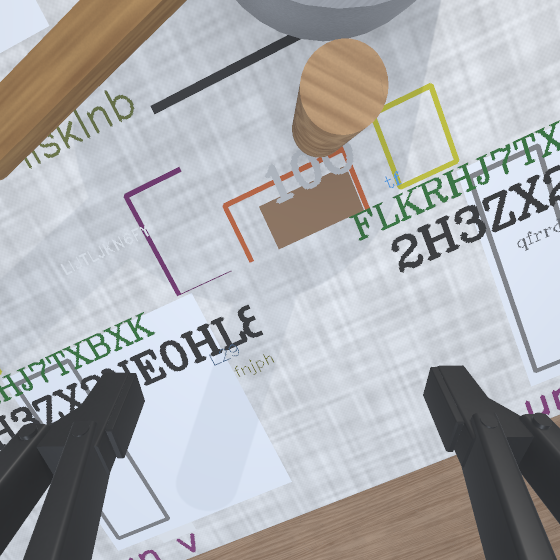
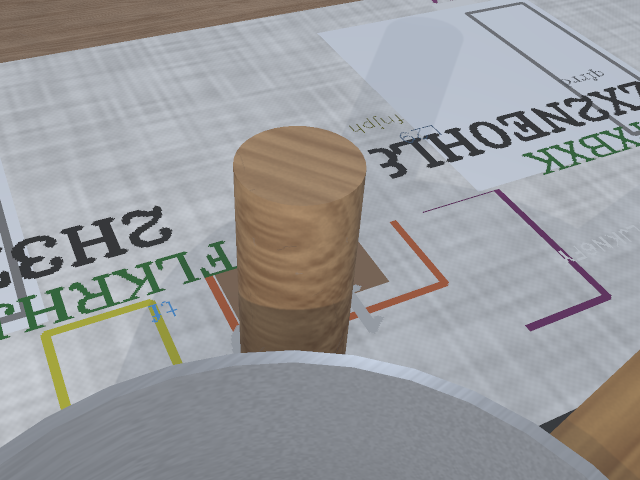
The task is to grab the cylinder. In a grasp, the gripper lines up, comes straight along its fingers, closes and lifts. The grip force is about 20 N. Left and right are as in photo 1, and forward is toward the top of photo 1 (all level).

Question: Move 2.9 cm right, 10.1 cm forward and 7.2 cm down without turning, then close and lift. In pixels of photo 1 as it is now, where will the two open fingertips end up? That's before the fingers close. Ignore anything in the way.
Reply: (239, 119) and (448, 114)

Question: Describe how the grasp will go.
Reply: It's held firmly, and lifts cleanly.

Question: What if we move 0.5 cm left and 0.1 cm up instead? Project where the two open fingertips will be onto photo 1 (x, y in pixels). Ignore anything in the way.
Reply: (124, 388) and (412, 382)

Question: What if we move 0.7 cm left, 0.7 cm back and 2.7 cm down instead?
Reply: (148, 370) and (384, 365)

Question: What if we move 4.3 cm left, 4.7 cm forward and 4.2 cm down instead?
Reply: (67, 239) and (297, 234)

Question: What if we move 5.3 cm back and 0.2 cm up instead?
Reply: (150, 516) and (416, 511)

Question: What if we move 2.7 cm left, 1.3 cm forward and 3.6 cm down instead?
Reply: (105, 319) and (334, 314)

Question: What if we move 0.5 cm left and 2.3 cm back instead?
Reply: (133, 444) and (407, 439)

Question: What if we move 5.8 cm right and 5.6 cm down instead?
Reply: (298, 330) and (499, 326)
